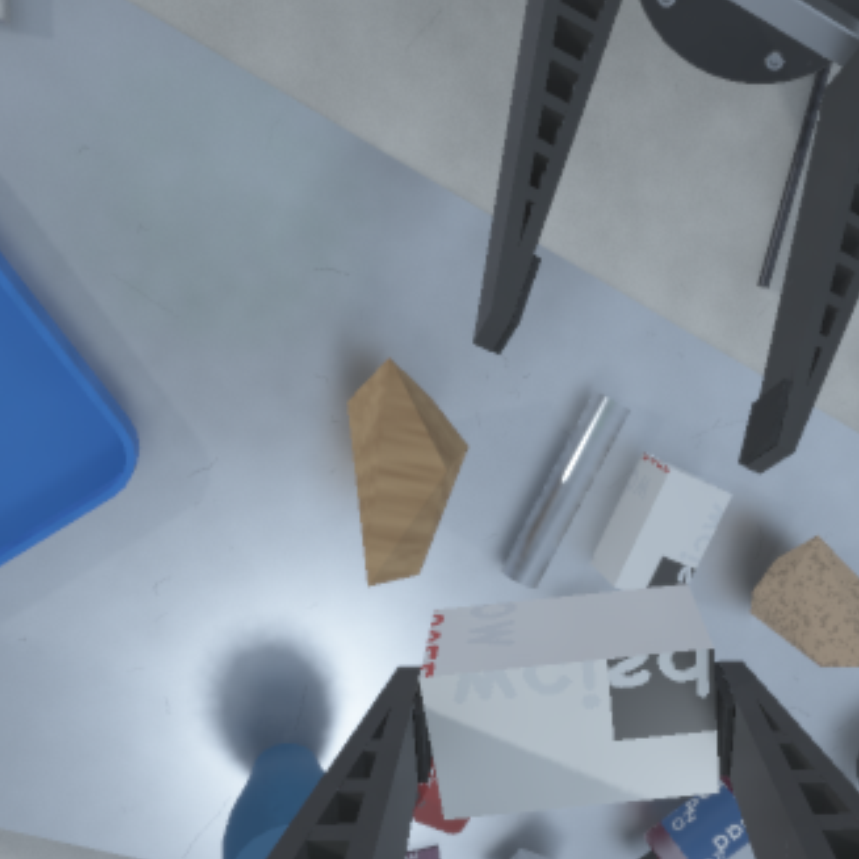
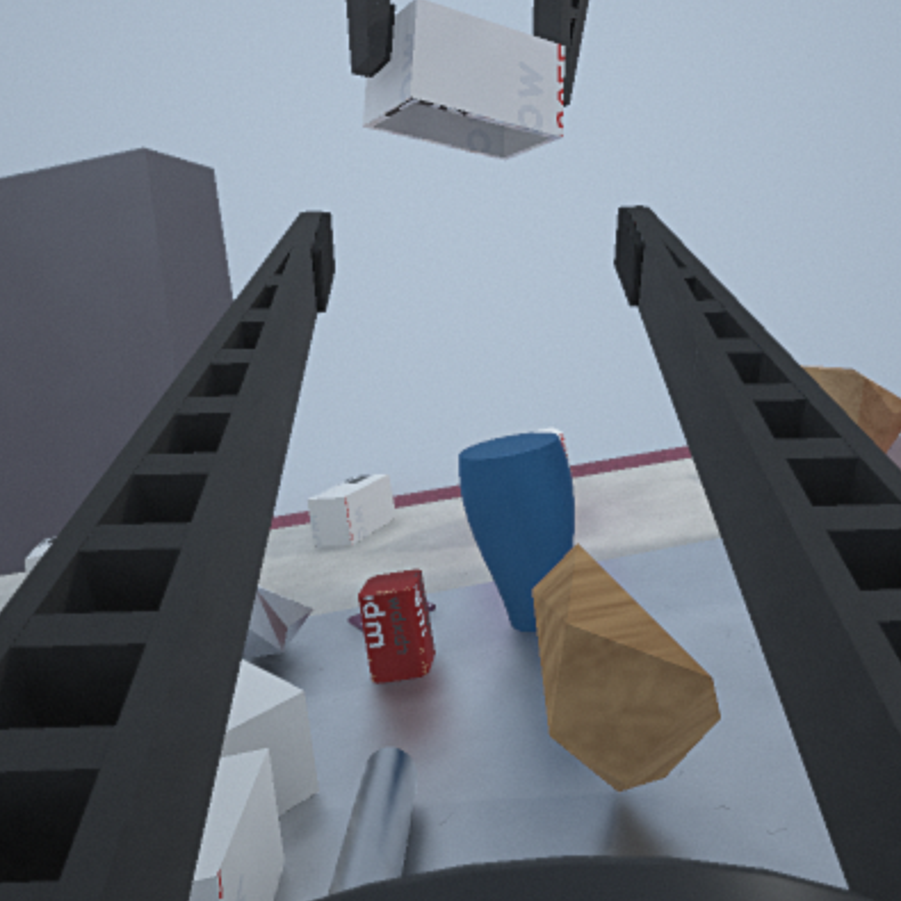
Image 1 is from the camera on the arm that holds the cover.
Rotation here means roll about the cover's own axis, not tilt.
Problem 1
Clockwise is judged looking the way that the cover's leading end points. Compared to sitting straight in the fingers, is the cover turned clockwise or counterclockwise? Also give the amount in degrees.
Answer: 5.4° counterclockwise
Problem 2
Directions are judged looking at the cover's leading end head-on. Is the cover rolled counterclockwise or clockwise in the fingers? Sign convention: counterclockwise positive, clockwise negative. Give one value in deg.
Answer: -5.4
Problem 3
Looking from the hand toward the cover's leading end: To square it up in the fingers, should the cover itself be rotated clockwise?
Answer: Yes
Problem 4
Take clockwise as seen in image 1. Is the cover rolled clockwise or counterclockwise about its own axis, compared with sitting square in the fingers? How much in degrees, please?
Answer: 5.4° counterclockwise
